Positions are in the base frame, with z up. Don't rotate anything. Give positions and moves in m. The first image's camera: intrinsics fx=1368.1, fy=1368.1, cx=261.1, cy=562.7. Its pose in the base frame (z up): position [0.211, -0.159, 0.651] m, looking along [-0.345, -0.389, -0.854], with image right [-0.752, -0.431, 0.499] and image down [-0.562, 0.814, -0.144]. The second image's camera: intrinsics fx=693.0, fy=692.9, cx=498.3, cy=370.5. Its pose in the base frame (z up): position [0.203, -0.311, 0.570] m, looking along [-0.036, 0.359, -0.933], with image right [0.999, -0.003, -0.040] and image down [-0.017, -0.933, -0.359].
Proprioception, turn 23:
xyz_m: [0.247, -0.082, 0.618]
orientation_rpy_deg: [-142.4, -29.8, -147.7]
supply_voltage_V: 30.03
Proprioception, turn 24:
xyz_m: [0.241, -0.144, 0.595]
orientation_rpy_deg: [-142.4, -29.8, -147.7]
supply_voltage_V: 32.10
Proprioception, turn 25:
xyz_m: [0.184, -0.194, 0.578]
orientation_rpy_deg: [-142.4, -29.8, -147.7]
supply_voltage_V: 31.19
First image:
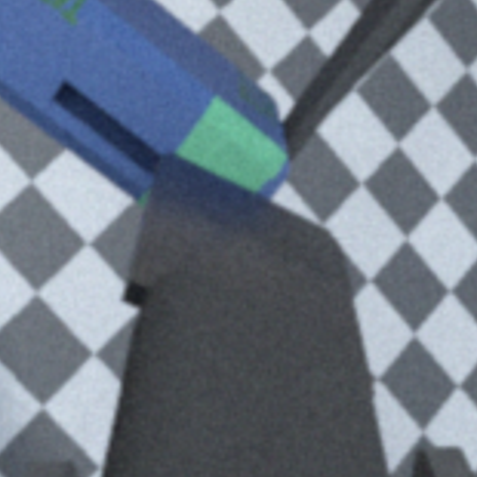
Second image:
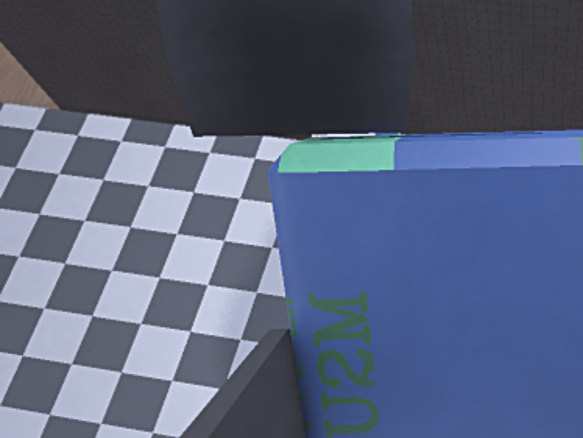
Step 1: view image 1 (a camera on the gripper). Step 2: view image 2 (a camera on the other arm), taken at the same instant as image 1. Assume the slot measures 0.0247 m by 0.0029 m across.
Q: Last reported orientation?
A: [-142.4, -29.8, -147.7]
